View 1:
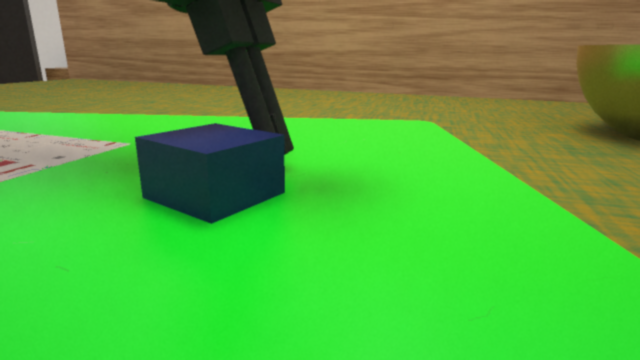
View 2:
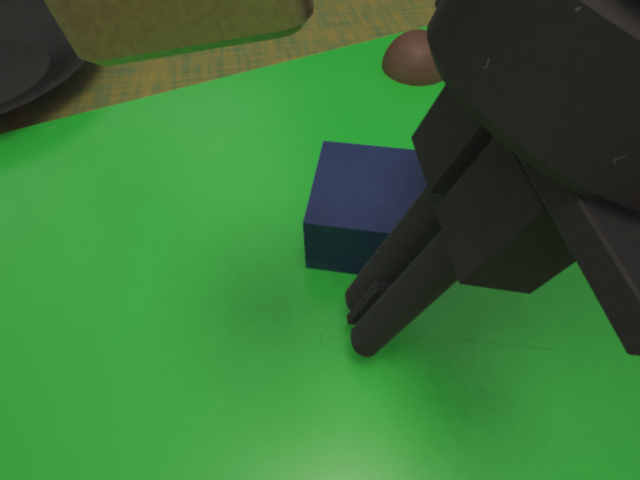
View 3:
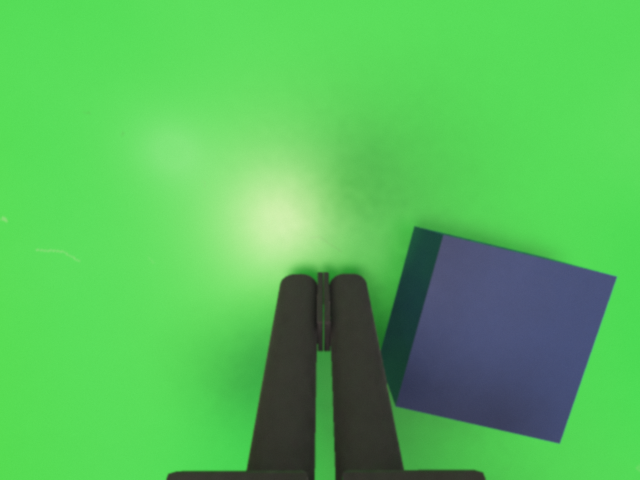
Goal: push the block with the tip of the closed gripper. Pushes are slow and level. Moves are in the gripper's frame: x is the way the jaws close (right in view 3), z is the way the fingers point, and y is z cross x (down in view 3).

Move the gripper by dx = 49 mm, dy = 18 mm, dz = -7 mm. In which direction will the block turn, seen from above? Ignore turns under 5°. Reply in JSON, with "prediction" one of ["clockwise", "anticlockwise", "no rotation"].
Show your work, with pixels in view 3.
The push goes from (323, 284) to (459, 334).
In view 3, it goes mostly right.
The center of mass is at (479, 323). Projected to the push's height, it's at (472, 318).
The push's line passes below the center of mass.
Pushing right, below the center of mass, turns it counterclockwise.
Answer: {"prediction": "anticlockwise"}

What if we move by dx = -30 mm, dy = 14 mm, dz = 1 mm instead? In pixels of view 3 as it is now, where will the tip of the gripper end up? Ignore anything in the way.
(243, 315)

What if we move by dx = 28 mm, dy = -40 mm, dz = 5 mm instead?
(411, 171)

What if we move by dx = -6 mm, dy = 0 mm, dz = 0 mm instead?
(307, 284)

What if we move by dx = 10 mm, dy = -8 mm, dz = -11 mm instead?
(355, 285)
